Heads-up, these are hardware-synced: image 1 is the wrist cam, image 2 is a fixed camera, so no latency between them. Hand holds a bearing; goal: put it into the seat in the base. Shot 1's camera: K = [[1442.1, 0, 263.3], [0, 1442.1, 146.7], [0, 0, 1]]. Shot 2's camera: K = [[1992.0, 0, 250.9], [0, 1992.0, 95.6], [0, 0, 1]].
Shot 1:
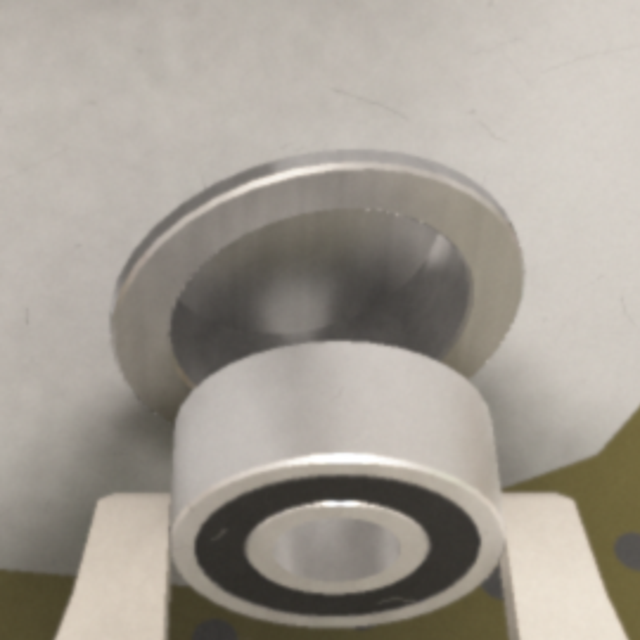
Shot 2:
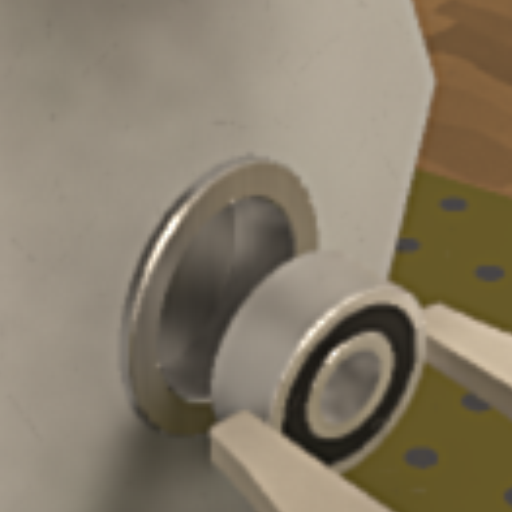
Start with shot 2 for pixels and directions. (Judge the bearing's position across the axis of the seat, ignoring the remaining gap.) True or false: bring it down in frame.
False
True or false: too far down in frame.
True
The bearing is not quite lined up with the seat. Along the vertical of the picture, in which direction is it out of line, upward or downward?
Downward
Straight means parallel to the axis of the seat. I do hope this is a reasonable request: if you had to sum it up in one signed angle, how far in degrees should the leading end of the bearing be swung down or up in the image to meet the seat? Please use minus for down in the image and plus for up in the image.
-9°
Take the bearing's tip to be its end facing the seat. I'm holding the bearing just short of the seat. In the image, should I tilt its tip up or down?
Down
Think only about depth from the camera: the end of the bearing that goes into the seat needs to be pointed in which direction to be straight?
Toward the camera
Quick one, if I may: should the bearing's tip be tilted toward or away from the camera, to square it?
Toward
